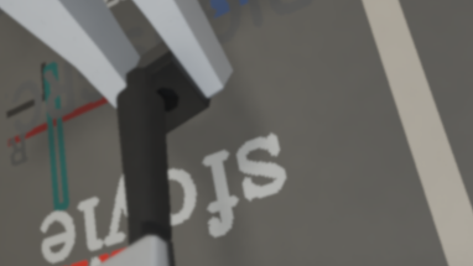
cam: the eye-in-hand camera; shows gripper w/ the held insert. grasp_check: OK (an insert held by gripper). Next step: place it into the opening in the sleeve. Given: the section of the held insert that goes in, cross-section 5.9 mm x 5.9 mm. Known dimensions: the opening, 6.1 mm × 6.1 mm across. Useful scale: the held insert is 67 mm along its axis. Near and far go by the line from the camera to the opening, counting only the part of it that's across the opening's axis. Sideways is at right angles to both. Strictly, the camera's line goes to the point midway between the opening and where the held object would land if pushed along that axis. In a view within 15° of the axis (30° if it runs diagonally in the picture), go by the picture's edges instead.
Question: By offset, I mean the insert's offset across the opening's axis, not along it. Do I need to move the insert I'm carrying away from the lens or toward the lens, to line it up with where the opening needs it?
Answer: I need to move it away from the lens.
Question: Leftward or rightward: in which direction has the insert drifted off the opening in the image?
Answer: Leftward
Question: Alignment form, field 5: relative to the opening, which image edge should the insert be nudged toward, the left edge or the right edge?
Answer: Right edge
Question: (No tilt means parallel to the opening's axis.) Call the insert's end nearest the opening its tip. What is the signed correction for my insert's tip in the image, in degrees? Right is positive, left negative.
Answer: 18°
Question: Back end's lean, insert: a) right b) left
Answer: a
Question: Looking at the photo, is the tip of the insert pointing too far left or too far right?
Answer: It's pointing too far left.
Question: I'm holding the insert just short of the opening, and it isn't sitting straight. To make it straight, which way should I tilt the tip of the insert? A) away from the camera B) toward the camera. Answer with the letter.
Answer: A
